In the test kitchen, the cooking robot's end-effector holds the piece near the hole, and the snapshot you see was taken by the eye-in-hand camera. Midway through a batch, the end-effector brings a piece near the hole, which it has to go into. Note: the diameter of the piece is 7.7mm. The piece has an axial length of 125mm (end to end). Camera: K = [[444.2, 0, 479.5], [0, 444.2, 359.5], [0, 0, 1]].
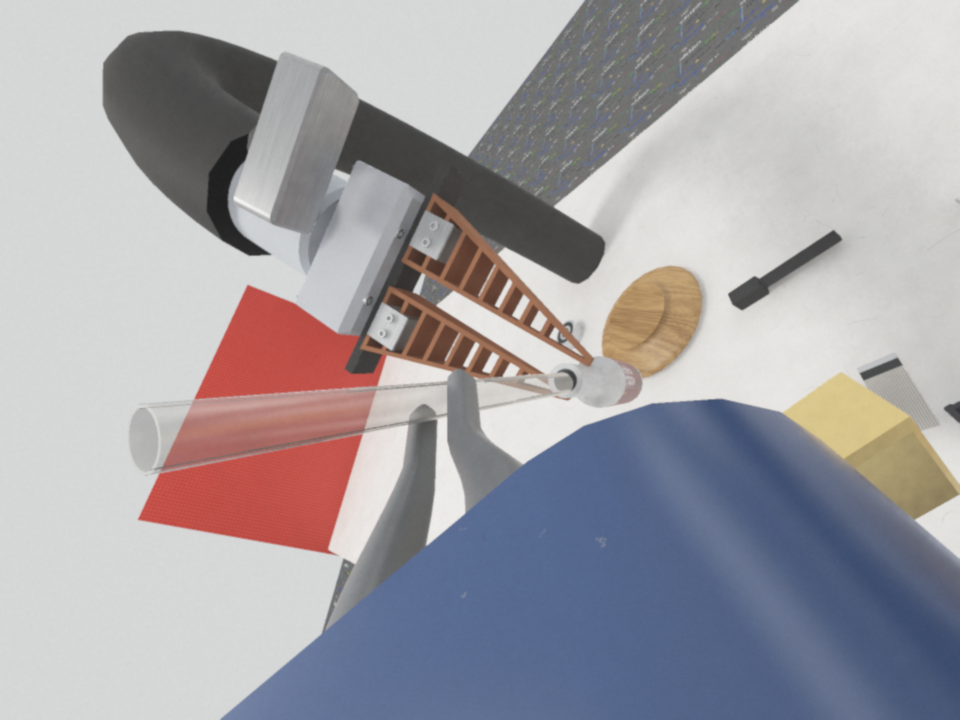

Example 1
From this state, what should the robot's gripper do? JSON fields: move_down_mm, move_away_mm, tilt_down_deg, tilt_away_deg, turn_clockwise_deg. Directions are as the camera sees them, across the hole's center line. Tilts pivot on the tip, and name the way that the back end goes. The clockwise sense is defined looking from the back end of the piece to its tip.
{"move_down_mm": -1.1, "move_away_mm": 1.1, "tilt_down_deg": -3, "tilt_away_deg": -3, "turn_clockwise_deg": 0}
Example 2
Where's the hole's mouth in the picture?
(565, 380)
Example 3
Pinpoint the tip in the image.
(562, 383)
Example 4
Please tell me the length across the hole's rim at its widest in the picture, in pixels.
24
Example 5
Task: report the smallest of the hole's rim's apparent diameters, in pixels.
23
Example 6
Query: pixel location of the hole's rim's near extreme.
(577, 380)
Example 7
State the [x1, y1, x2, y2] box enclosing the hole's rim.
[553, 368, 577, 392]
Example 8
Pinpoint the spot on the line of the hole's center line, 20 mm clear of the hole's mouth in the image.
(547, 379)
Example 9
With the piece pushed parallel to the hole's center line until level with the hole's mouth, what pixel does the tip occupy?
(568, 383)
